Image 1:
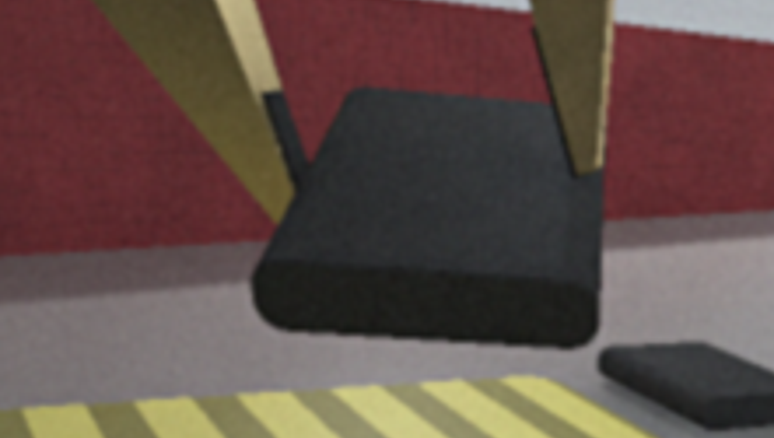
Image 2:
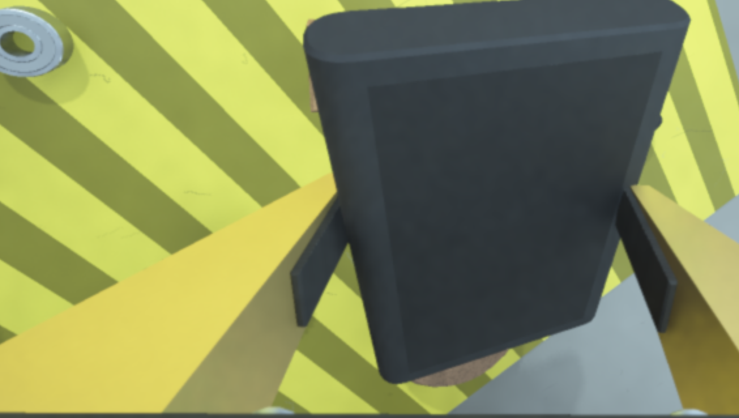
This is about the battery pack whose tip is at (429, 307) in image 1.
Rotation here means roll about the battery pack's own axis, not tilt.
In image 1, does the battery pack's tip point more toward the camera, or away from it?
Toward
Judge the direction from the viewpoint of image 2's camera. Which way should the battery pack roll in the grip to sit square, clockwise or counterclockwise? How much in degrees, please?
18° clockwise
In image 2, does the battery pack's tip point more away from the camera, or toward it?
Away
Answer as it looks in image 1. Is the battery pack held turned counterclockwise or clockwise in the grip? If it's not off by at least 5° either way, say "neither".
Clockwise
